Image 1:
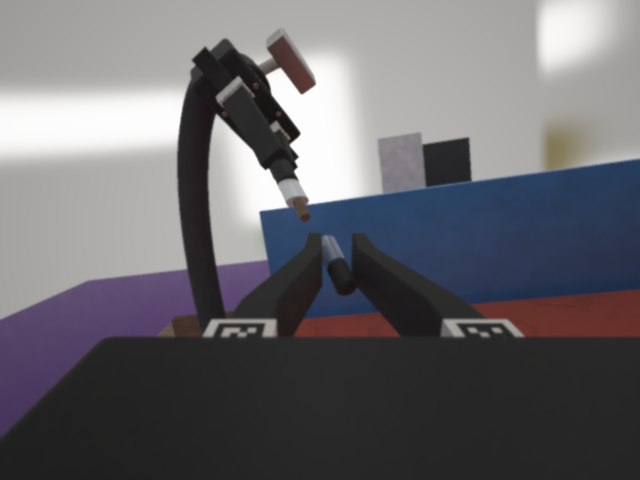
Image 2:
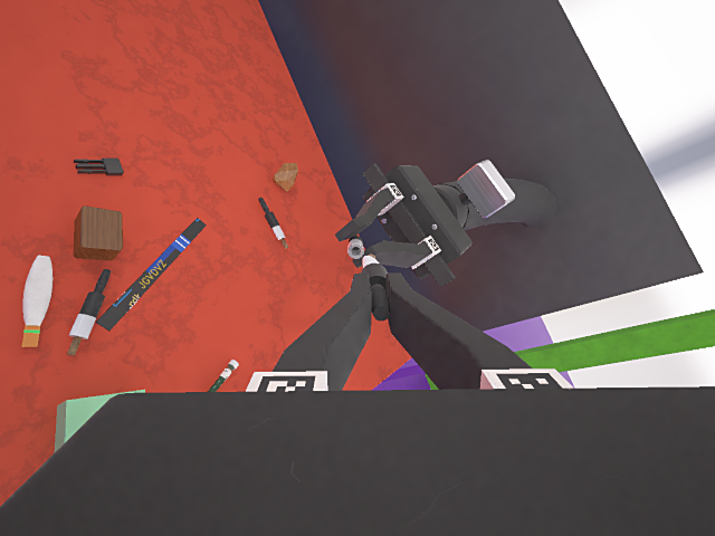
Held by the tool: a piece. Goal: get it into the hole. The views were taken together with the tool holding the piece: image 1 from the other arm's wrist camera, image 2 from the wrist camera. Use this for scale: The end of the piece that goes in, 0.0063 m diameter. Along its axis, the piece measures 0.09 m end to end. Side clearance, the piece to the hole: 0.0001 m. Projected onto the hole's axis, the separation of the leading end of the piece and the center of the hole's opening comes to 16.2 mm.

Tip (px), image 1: (305, 217)
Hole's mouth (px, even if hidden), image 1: (325, 242)
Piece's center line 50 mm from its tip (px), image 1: (284, 175)
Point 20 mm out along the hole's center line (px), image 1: (314, 221)
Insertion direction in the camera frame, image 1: [0.29, 0.62, -0.73]
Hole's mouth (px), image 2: (356, 251)
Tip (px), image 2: (370, 258)
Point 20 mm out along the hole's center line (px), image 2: (356, 257)
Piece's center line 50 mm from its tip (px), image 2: (375, 283)
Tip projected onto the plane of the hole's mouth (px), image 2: (369, 253)
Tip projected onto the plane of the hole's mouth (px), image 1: (313, 235)
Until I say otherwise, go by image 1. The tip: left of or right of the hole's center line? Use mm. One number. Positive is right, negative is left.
-4
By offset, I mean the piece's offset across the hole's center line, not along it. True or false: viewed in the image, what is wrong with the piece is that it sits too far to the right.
False
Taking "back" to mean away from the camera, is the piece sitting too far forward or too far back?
too far forward
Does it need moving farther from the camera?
Yes.
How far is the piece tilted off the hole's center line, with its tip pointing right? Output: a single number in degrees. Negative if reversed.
+1
